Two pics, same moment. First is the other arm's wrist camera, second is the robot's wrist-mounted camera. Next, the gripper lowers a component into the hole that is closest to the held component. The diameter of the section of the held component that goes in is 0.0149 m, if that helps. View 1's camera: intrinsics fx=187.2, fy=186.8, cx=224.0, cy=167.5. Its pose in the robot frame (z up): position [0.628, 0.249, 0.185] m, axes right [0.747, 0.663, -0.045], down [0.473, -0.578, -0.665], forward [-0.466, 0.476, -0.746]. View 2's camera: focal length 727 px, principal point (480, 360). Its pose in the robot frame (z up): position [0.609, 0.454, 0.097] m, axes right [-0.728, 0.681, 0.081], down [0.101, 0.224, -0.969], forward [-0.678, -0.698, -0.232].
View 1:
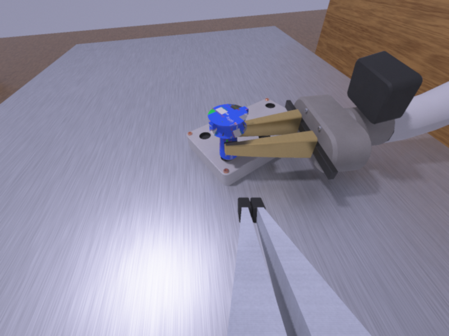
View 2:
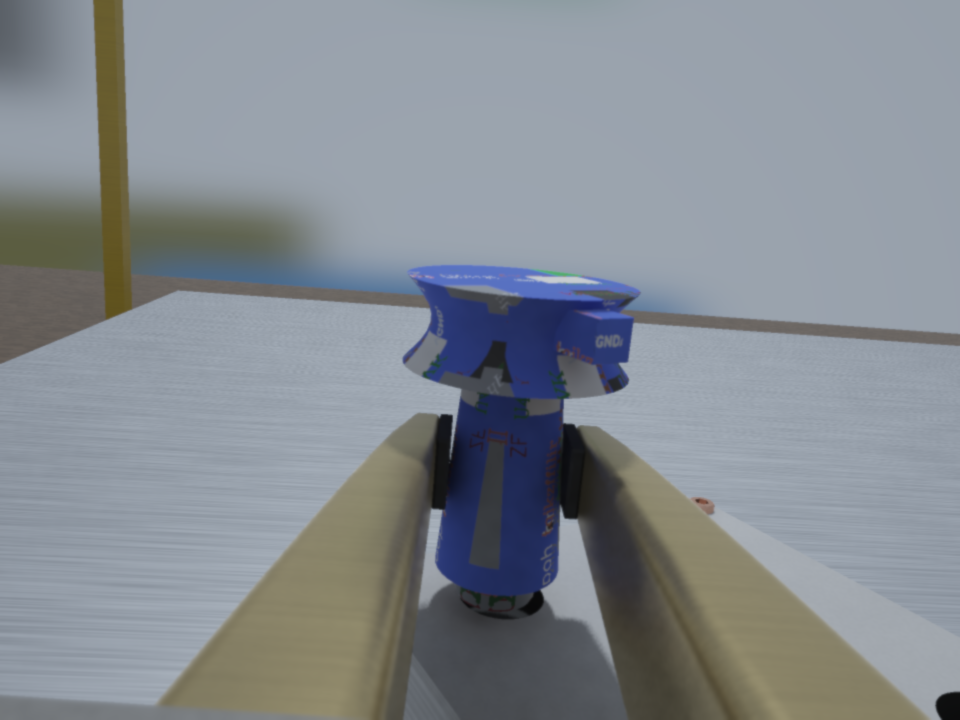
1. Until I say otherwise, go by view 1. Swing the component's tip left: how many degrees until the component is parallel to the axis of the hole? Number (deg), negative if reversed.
0
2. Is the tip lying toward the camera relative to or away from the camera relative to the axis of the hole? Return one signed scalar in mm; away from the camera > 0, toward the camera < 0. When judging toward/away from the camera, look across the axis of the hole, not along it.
-1.5
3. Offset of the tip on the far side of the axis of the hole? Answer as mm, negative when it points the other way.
-1.5
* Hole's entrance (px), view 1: (227, 156)
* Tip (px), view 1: (229, 156)
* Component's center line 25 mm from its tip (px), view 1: (228, 140)
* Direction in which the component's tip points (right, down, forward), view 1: [0.04, 0.66, 0.75]
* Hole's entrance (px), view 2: (501, 594)
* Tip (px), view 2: (493, 590)
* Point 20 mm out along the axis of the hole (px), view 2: (510, 498)
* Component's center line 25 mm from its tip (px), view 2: (505, 466)
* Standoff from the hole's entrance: 2.2 mm
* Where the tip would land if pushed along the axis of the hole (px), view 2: (492, 600)
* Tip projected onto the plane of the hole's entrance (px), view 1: (229, 157)
